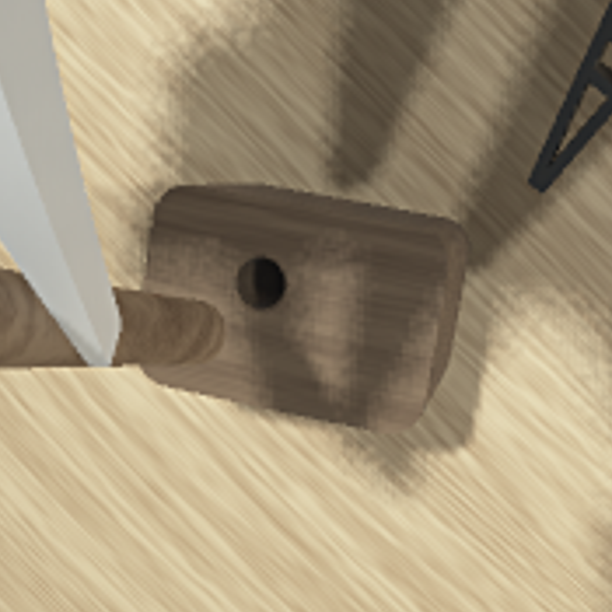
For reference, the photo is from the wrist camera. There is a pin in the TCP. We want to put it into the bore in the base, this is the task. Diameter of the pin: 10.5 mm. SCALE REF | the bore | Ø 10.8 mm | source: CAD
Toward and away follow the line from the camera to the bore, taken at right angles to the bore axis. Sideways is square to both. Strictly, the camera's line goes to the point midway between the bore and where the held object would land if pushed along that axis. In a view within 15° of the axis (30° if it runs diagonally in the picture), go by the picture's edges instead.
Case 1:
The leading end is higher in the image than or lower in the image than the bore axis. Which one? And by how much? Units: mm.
4.2 mm lower
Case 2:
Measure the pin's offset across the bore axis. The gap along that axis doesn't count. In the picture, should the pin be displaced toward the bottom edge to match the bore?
No
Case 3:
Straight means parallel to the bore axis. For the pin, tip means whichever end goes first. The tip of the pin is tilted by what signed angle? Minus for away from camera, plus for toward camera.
-4°
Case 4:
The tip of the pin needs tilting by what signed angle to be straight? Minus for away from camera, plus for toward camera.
+4°
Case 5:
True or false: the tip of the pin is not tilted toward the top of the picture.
True
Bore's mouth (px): (259, 283)
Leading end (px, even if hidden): (197, 332)
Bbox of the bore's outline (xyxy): [234, 257, 283, 309]
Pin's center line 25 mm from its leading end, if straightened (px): (137, 359)
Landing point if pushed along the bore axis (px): (270, 300)
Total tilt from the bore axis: 10°
